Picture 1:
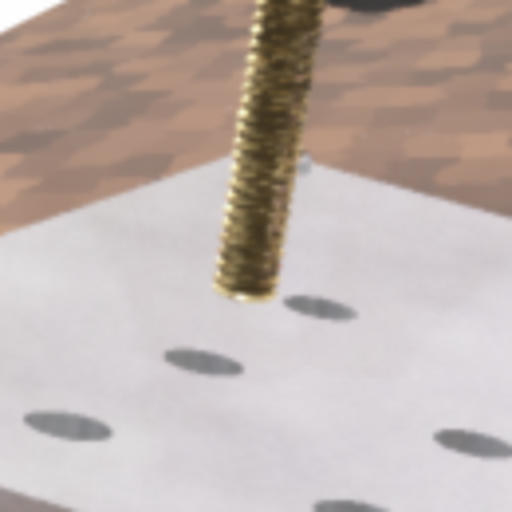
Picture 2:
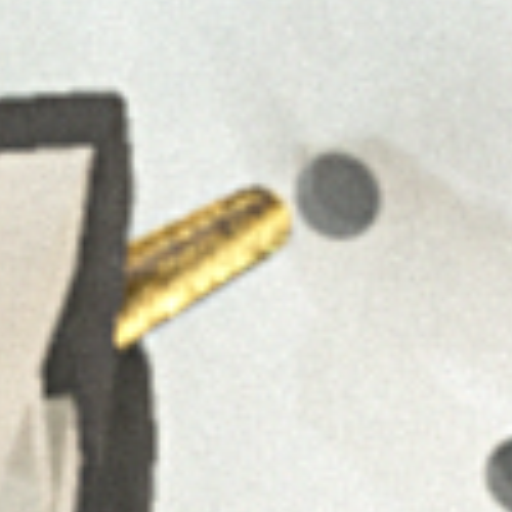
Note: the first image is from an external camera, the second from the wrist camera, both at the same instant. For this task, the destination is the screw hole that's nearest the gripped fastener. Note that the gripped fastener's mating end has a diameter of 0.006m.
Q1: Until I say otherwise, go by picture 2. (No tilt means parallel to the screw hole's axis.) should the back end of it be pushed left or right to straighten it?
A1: right
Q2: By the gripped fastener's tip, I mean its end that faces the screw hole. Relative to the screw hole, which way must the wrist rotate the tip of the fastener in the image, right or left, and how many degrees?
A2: Left, 2 degrees
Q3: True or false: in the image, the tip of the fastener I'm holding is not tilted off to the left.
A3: True
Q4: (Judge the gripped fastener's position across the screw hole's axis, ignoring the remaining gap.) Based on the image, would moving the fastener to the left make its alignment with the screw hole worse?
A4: Yes
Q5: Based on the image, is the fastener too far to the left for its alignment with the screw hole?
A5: Yes
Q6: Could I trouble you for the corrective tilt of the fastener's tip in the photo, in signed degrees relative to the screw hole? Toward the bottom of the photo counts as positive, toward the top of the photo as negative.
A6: -3°
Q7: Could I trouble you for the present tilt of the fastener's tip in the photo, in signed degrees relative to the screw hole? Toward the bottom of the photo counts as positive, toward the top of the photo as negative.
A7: +3°
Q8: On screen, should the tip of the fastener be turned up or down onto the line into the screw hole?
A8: up
